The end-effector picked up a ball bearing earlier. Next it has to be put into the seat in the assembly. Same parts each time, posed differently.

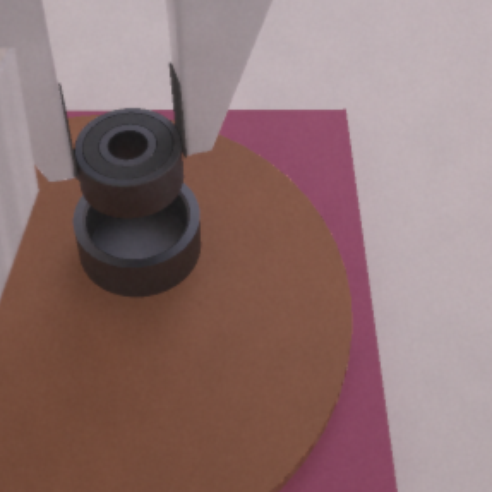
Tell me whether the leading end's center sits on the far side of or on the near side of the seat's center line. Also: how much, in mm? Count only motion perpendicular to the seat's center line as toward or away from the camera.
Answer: 0.0 mm
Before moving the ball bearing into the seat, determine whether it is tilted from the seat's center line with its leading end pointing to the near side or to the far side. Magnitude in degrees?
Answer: 0°
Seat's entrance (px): (136, 215)
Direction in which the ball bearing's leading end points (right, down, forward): [0.05, 0.72, 0.70]

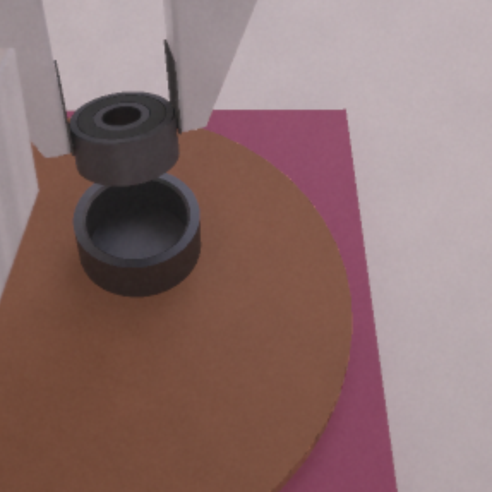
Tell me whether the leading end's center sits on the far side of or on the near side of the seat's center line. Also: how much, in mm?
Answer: 3.7 mm to the far side
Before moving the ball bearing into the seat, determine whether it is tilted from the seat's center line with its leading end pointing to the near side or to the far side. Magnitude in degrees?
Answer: 16° to the near side
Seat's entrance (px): (136, 215)
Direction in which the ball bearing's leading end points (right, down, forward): [0.10, 0.87, 0.48]
